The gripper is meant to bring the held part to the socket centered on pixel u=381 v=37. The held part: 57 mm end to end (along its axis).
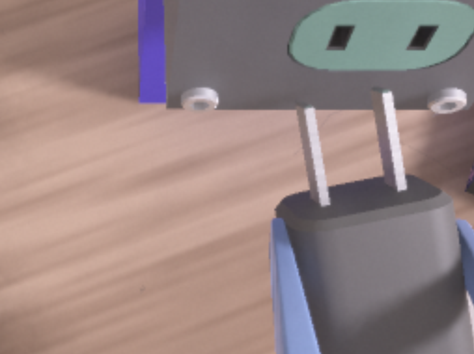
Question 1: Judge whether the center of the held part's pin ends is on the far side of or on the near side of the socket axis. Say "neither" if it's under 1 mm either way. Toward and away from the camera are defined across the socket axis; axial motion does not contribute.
far side
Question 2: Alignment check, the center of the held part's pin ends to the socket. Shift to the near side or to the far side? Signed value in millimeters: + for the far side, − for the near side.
-8.4
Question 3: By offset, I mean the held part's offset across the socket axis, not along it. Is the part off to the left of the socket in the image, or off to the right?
It's off to the left.
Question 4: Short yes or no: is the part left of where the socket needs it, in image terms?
Yes
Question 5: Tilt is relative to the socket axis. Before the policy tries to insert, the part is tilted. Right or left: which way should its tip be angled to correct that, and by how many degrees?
Right, 2 degrees
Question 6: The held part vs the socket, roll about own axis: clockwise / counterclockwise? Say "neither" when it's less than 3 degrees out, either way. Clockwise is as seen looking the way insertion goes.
neither
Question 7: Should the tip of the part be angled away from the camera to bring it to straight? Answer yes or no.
yes
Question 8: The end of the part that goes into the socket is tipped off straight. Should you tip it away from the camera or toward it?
away
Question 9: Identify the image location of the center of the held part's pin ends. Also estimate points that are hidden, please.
(342, 96)
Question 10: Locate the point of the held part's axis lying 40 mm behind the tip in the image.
(380, 328)
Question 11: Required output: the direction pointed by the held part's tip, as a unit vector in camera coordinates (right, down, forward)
[-0.19, -0.97, -0.12]
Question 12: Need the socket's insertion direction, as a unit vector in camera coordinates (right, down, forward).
[0.01, -0.90, 0.44]
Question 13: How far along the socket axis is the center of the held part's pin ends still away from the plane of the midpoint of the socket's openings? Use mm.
5.2 mm
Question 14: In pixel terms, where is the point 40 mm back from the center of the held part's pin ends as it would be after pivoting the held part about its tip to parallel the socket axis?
(369, 342)
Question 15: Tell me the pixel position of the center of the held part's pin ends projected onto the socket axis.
(385, 67)
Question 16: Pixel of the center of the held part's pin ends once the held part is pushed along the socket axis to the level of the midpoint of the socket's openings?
(339, 67)
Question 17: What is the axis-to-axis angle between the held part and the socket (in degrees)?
35 degrees
